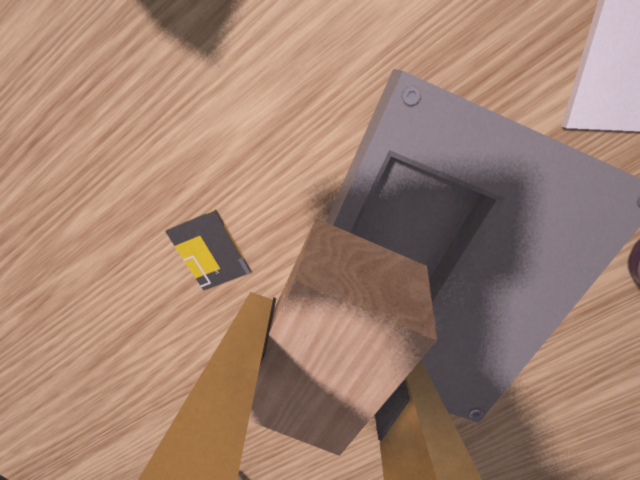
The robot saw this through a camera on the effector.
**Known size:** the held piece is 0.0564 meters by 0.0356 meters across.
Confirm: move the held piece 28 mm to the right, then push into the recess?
No. Tilt the held piece's rear end 9 deg to the right and 4 deg nearer to the camera, pivoting on its leading end. Then make that move, and slide it straight in.

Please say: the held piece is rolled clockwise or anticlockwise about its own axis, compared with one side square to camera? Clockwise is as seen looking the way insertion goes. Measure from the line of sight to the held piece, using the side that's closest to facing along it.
clockwise
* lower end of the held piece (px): (334, 307)
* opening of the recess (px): (404, 254)
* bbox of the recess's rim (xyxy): [322, 157, 498, 333]
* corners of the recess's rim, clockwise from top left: (391, 157), (498, 201), (415, 333), (322, 301)
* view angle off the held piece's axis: 41 deg
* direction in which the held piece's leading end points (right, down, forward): [0.15, -0.51, 0.84]
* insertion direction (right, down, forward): [0.01, -0.43, 0.90]
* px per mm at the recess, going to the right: 2.7
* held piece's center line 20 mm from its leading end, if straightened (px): (335, 348)
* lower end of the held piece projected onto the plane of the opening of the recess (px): (332, 269)
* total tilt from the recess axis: 10 deg
